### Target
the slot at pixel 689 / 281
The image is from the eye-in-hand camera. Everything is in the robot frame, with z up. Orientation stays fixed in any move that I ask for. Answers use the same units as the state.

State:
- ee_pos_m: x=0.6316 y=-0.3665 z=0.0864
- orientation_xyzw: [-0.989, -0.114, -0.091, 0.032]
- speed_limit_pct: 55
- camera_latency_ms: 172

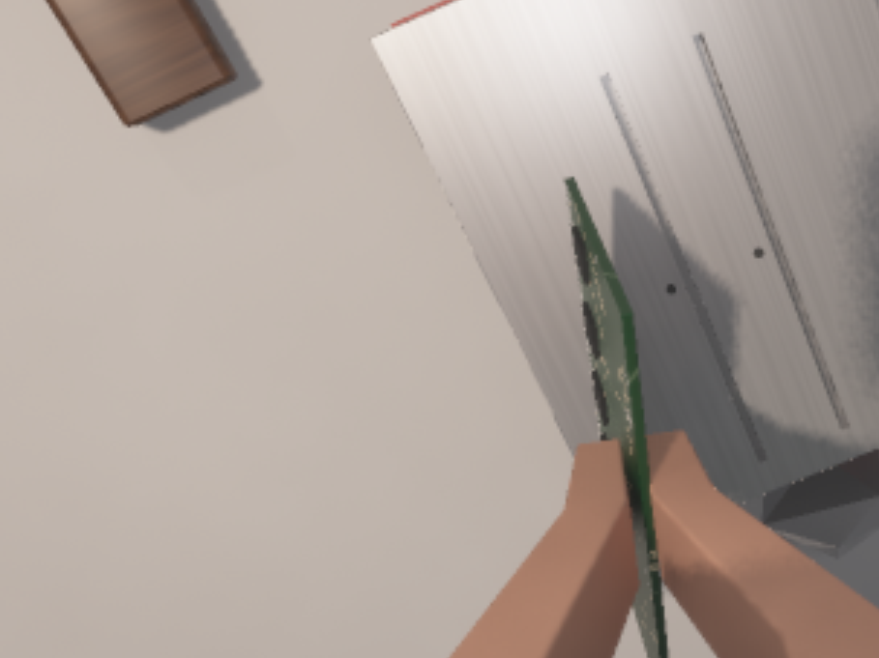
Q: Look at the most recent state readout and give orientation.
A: [-0.989, -0.114, -0.091, 0.032]
